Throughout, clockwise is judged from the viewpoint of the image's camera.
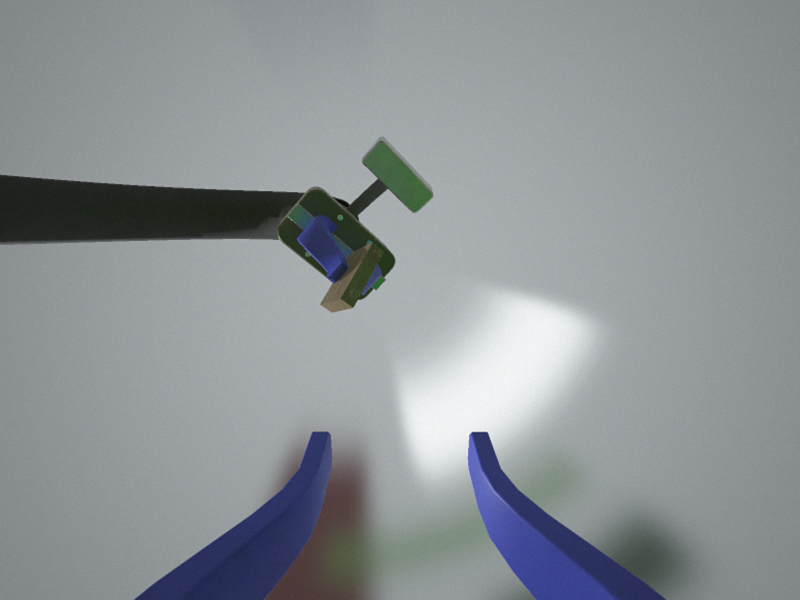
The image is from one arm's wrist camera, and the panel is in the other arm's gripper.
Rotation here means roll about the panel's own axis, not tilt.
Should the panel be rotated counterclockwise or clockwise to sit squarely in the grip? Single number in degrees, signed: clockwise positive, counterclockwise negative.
3.3
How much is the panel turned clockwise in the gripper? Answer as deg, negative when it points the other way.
-3.3
